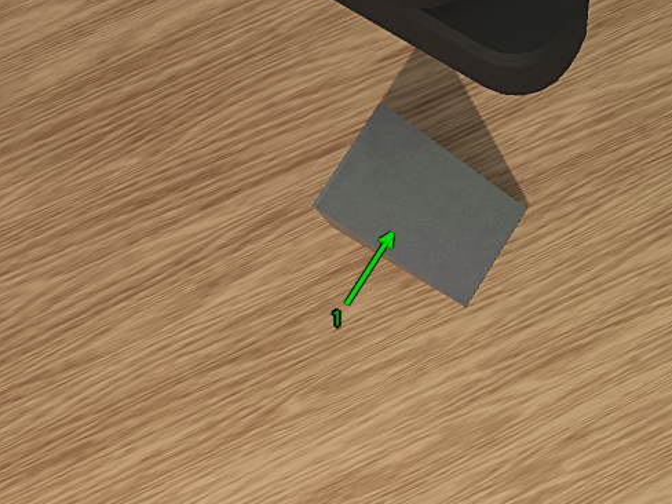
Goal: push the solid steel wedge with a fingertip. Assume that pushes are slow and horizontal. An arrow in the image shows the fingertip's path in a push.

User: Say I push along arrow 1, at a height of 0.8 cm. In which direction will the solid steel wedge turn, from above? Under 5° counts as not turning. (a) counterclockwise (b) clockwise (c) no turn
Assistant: c
